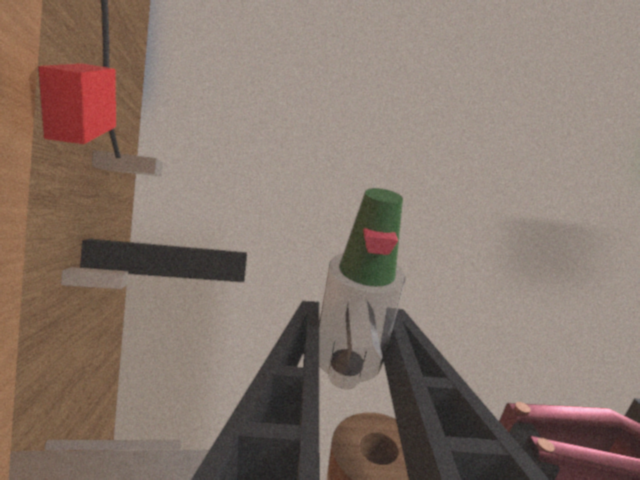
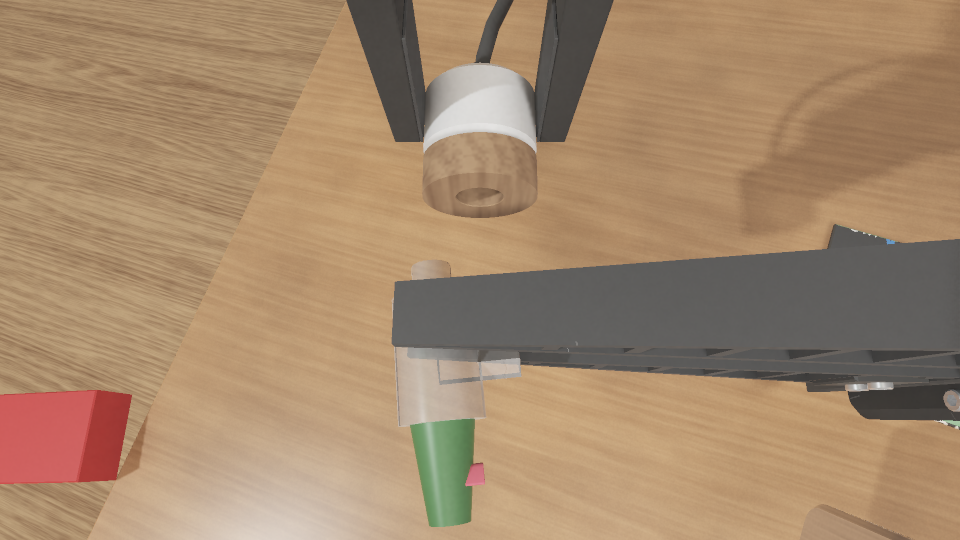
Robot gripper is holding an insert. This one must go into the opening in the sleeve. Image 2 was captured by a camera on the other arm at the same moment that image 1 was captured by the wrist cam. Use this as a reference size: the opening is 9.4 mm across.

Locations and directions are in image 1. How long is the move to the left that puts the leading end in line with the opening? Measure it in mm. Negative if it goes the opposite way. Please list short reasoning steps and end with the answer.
Leading end at [343, 377], opening at [378, 447]
Gap along the axis ≈ 11.5 mm
Pushed straight in, it lands at [338, 412]
Its miss has a component of 45.2 px to the left
Scale that way ≈ 4.03 px/mm
Offset = 45.2 / 4.03 = 11.2 mm
Answer: -11.2
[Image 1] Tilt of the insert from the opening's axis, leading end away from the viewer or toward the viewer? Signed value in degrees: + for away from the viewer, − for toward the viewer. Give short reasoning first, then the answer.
Leading end at [343, 377]
30 mm back along its center line: [365, 277]
If it were straight, that would be at [358, 270]
The difference has a component of 5.0 px toward the viewer
At about 1.9 px/mm, that's 5.0 / 1.9 = 2.6 mm
Its tail end leans asin(2.6 / 30) = 5° that way, so its leading end points away from the viewer
Answer: 5
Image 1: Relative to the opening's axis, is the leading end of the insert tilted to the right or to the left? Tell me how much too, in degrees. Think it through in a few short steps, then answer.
Leading end at [343, 377]
30 mm back along its center line: [365, 277]
If it were straight, that would be at [358, 270]
The difference has a component of 8.5 px to the right
At about 4.49 px/mm, that's 8.5 / 4.49 = 1.9 mm
Its tail end leans asin(1.9 / 30) = 4° that way, so its leading end points to the left
Answer: Left, 4 degrees
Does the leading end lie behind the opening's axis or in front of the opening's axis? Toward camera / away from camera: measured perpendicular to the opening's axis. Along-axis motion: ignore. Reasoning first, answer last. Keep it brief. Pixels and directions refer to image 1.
Image 1: leading end at [343, 377], opening at [378, 447]
Image 2: leading end at [430, 265], opening at [480, 197]
Let g be the gap along the axis, d the offset away from image 1's camera, and s the offset to the right in image 1
s ≈ -11.2 mm
In image 1 it looks 13.3 mm out along the axis: 0.7 g + 0.72 d + 0.05 s = 13.3
In image 2 it looks 14.2 mm out along the axis: 0.92 g - 0.08 d - 0.38 s = 14.2
Solving: g = 11.5 mm, d = 8.1 mm
Answer: Behind
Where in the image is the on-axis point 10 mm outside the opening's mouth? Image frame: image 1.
[384, 415]
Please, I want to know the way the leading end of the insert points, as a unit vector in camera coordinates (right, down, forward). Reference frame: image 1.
[-0.14, 0.88, 0.45]
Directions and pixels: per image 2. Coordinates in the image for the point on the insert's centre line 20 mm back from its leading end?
[438, 361]
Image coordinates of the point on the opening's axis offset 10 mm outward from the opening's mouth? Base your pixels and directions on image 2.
[480, 245]
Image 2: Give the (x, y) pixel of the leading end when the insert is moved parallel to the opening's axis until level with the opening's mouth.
[432, 214]
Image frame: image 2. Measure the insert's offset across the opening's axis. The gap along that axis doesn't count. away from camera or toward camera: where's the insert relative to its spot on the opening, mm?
away from camera, 9.8 mm
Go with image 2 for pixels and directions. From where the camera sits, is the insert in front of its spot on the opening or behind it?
behind
